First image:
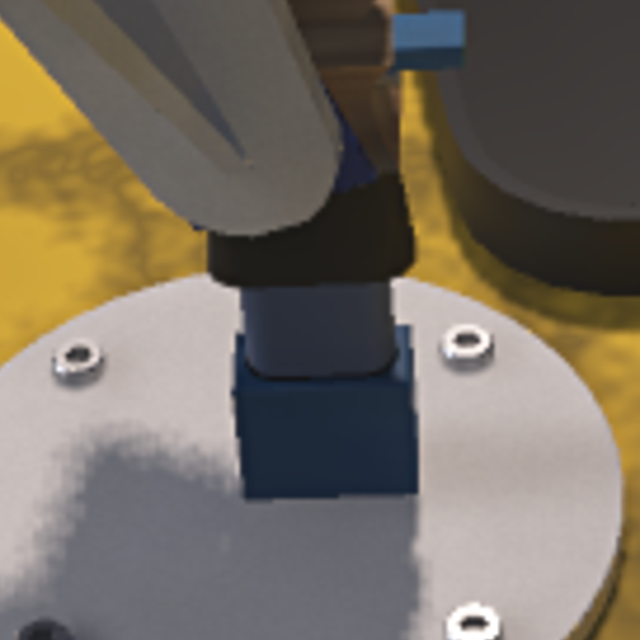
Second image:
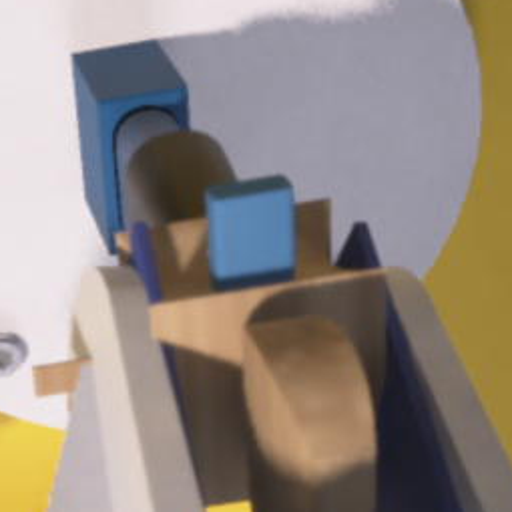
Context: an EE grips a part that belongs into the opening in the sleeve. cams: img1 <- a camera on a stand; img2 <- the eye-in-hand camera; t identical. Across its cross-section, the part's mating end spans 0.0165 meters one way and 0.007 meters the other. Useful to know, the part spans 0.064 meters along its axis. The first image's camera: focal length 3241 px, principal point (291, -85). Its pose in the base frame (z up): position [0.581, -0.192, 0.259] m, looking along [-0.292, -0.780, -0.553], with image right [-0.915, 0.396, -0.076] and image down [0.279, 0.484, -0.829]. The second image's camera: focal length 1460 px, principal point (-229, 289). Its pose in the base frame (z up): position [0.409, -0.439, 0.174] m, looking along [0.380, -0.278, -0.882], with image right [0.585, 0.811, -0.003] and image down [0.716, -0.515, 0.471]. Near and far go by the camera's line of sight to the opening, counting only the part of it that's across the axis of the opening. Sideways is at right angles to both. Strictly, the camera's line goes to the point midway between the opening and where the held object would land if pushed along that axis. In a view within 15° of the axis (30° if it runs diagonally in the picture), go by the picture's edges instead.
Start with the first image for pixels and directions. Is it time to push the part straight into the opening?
Yes. It's lined up and straight, so guide it straight in.
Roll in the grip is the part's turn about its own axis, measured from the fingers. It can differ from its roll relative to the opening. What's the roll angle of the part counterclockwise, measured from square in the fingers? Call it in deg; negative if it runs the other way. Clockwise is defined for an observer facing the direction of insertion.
11
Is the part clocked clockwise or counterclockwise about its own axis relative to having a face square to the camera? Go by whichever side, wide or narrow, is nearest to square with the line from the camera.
Clockwise
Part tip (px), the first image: (322, 355)
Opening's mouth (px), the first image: (321, 356)
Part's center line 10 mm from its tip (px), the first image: (314, 285)
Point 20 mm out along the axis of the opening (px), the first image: (308, 214)
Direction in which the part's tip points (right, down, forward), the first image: [0.08, 0.83, 0.55]
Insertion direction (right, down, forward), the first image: [0.08, 0.83, 0.55]
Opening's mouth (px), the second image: (148, 174)
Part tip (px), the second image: (148, 175)
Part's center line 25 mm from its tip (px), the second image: (206, 280)
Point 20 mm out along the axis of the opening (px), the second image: (192, 254)
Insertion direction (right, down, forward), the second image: [0.00, -0.47, 0.88]
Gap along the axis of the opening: 0.2 mm
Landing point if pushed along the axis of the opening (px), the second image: (148, 174)
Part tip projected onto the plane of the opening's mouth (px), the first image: (322, 356)
